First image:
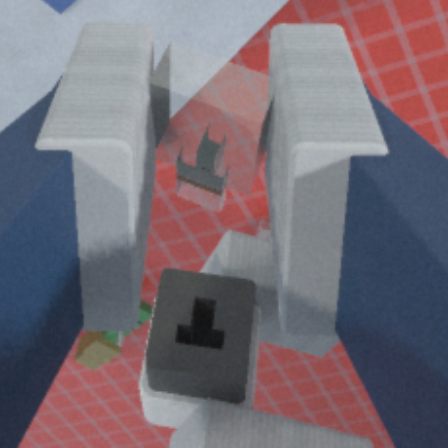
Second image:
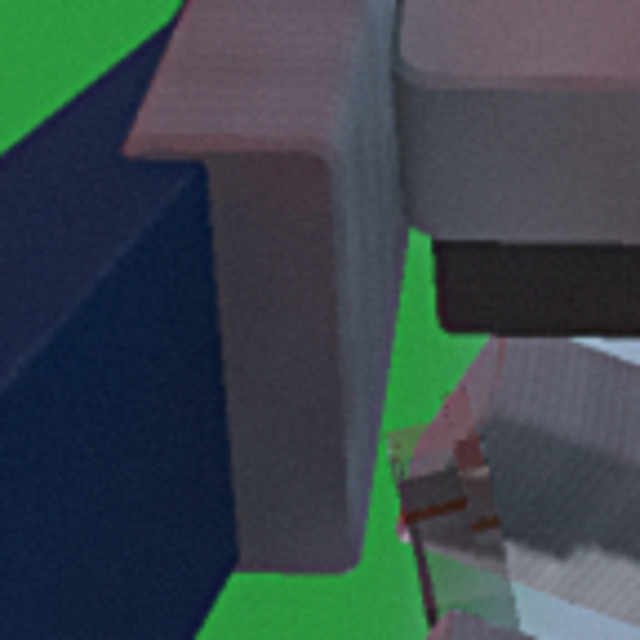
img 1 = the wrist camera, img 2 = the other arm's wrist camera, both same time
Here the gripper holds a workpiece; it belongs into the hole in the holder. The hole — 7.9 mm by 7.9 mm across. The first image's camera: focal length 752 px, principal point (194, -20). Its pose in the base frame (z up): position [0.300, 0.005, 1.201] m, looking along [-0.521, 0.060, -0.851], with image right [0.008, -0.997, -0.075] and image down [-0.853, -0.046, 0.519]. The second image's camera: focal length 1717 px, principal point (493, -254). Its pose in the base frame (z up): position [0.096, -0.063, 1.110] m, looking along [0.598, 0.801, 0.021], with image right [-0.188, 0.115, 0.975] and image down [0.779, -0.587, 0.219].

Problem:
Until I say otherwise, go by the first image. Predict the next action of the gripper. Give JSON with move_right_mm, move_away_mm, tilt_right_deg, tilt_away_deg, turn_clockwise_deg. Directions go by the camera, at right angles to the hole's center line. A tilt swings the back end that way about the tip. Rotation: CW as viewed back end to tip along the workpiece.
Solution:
{"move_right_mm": -0.6, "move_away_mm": -10.2, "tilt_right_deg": -2, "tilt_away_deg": 7, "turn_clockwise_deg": -14}
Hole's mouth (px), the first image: (202, 321)
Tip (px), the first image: (206, 185)
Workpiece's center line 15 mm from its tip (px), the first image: (209, 138)
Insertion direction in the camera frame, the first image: [0.01, 0.72, 0.69]
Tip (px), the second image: (432, 435)
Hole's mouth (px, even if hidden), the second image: (571, 227)
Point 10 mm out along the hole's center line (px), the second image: (571, 321)
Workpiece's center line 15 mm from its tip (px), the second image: (461, 552)
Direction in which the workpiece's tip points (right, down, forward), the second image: [-0.13, -0.83, -0.54]
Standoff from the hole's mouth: 25.4 mm
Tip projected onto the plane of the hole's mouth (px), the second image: (415, 214)
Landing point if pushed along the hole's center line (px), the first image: (205, 262)
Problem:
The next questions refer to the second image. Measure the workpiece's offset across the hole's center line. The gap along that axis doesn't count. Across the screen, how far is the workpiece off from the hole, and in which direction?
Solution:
10.1 mm to the left
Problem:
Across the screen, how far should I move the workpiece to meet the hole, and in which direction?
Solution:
10.1 mm to the right
